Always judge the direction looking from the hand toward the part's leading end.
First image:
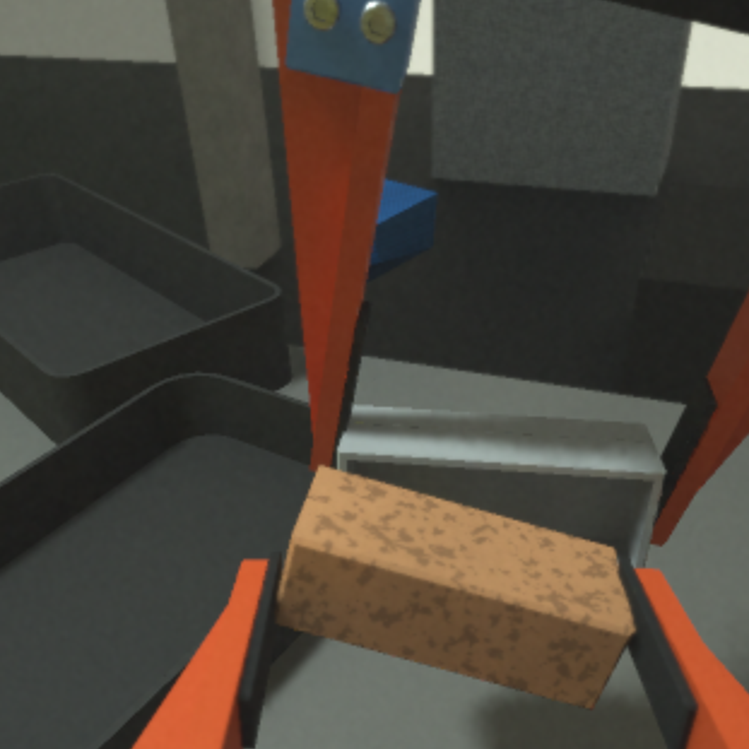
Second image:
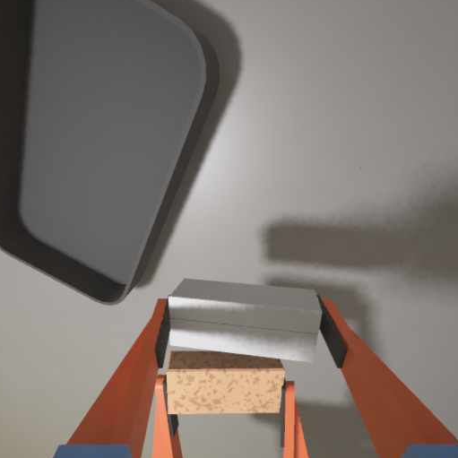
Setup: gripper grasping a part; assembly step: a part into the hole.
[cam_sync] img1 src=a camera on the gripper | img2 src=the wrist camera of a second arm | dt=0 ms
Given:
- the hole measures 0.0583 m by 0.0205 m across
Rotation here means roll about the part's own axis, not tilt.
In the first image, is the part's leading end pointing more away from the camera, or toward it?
Away

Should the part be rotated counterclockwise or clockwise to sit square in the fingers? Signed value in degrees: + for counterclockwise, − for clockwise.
13

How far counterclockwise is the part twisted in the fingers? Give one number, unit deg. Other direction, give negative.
-13

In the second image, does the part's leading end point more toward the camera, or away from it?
Toward
